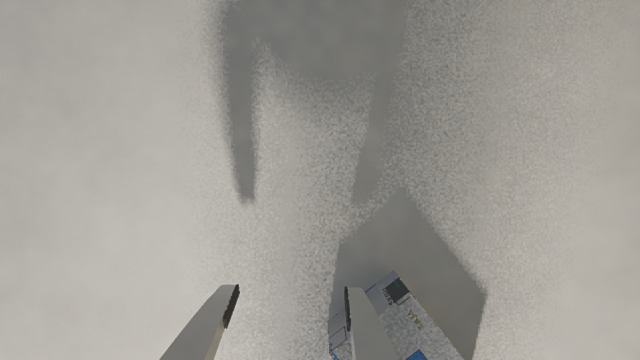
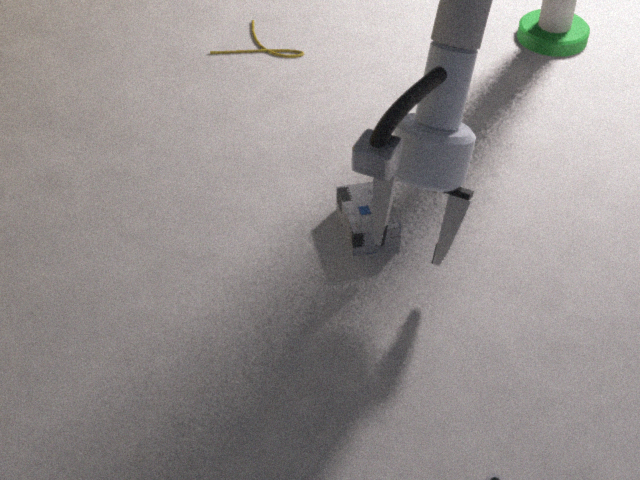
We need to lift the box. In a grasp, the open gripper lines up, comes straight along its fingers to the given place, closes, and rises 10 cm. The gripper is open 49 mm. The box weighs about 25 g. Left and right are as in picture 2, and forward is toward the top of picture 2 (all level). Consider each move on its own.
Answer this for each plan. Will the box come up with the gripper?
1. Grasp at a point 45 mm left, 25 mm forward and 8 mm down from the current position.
No.
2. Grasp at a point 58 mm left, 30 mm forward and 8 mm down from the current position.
No.
